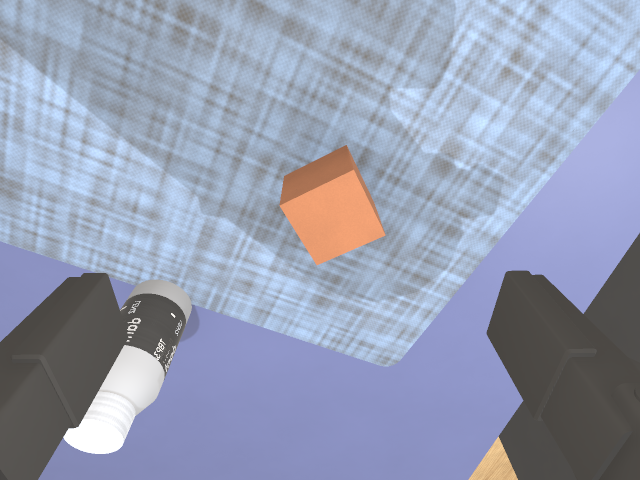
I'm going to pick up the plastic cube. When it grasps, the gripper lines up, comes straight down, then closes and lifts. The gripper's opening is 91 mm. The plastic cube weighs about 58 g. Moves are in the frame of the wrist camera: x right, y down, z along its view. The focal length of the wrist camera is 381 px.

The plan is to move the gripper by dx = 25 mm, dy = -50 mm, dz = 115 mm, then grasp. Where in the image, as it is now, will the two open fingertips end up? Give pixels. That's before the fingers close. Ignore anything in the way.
(278, 177) and (444, 178)

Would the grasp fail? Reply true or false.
false

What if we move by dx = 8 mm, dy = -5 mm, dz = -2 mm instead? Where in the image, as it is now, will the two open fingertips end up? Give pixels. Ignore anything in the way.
(151, 286) and (532, 284)

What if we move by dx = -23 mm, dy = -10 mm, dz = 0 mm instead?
(24, 265) and (401, 264)

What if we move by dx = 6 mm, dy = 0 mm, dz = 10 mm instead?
(161, 299) and (499, 297)

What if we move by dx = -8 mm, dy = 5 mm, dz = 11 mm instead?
(110, 316) and (445, 313)

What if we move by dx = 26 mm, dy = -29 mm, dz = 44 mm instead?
(257, 203) and (508, 203)

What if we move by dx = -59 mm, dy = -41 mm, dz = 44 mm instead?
(20, 169) and (276, 170)
